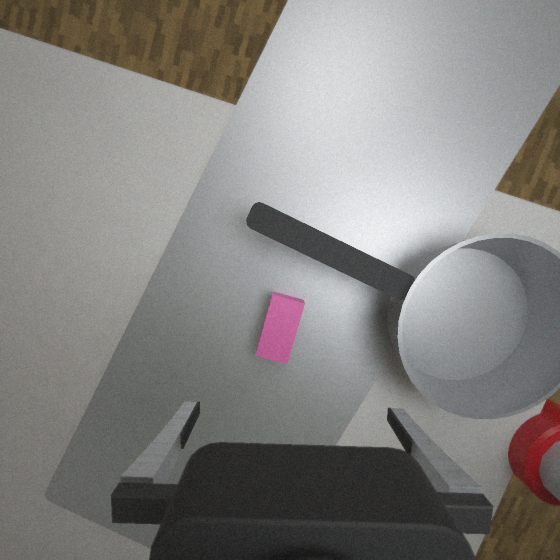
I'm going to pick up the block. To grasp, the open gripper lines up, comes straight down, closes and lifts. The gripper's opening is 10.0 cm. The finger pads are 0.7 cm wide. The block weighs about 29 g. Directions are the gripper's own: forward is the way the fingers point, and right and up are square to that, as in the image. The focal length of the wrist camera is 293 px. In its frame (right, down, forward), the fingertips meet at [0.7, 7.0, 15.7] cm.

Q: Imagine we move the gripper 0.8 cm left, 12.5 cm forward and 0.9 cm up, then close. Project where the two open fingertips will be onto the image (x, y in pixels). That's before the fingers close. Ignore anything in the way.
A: [227, 325] and [332, 328]

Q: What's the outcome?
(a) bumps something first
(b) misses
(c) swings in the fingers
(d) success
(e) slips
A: d

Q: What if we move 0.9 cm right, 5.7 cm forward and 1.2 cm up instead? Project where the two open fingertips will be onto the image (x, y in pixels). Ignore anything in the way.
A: [234, 347] and [372, 352]
